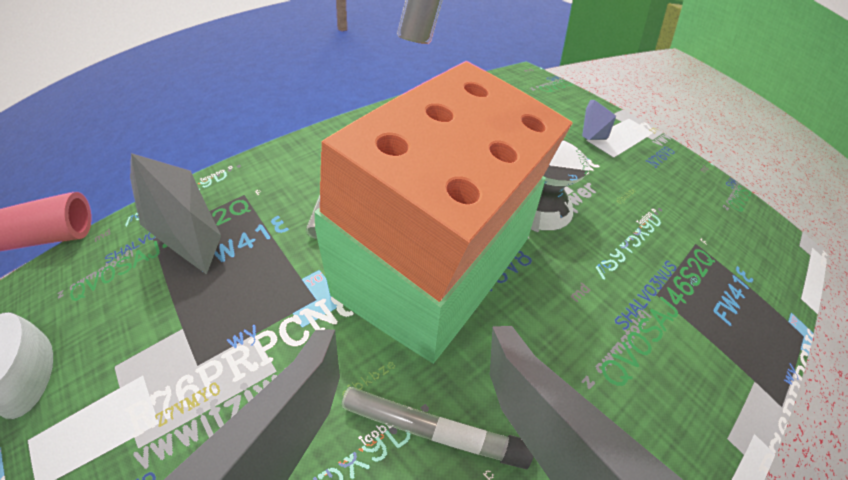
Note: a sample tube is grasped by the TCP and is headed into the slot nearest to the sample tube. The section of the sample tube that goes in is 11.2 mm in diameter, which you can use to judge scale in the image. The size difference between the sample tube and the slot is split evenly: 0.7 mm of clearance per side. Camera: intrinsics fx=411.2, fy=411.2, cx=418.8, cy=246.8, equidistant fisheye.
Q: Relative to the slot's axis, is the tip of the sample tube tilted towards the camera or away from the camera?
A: Towards
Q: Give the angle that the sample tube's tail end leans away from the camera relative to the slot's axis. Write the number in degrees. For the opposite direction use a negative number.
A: 16
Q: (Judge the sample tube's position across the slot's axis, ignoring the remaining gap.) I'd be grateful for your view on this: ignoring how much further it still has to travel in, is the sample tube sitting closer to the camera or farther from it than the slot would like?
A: farther
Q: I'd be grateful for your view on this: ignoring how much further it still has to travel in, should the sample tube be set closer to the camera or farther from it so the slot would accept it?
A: closer
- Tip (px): (413, 39)
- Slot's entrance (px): (392, 143)
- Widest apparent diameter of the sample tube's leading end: 31 px
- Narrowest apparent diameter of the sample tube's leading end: 5 px
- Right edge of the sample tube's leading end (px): (428, 43)
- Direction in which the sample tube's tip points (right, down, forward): [-0.25, 0.77, 0.59]
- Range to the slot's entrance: 15.9 cm
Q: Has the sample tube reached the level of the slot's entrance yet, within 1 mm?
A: No
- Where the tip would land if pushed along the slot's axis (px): (391, 141)
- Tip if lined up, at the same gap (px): (414, 41)
